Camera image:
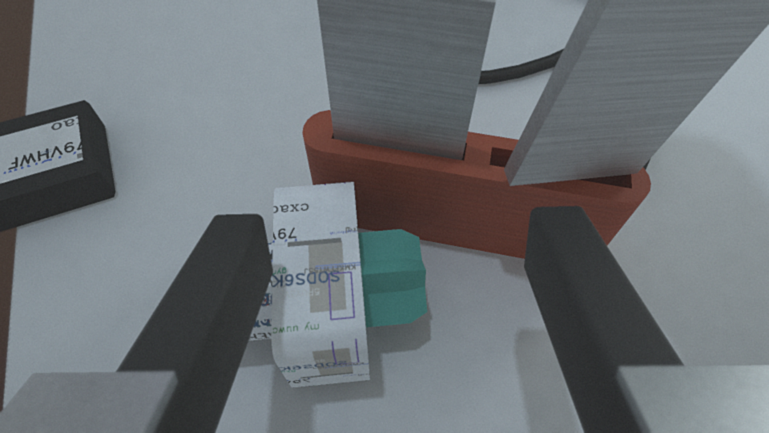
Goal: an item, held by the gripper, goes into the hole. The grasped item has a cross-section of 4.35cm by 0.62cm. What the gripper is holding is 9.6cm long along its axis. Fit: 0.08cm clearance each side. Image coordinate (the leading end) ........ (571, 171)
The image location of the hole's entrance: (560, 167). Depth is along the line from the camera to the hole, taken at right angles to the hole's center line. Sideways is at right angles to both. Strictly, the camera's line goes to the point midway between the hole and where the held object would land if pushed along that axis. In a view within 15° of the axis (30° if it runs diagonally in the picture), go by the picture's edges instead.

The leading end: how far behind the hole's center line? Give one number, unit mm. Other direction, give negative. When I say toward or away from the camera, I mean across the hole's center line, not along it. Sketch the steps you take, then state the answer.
Leading end at (571, 171), hole at (560, 167)
Gap along the axis ≈ 3.0 mm
Pushed straight in, it lands at (568, 177)
Its miss has a component of 6.2 px toward the viewer
Scale that way ≈ 2.4 px/mm
Offset = 6.2 / 2.4 = 2.6 mm
Answer: -2.6
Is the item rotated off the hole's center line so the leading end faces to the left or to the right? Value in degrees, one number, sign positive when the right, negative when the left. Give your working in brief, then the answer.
Leading end at (571, 171)
50 mm back along its center line: (660, 43)
If it were straight, that would be at (640, 41)
The difference has a component of 19.1 px to the right
At about 4.58 px/mm, that's 19.1 / 4.58 = 4.2 mm
Its top leans asin(4.2 / 50) = 5° that way, so its leading end points to the left
Answer: -5
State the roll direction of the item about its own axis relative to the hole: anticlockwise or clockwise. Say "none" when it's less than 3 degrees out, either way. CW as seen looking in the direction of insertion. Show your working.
Across its leading end, its midline runs from (567, 164) to (574, 179)
Matched to the hole, that would run from (571, 164) to (571, 179)
So it's rolled about 22° anticlockwise
Answer: anticlockwise
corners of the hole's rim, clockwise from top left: (491, 146), (631, 169), (632, 188), (489, 164)
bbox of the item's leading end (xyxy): [503, 158, 636, 186]
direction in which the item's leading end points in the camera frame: [-0.10, 0.52, 0.85]
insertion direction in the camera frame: [0.00, 0.53, 0.85]
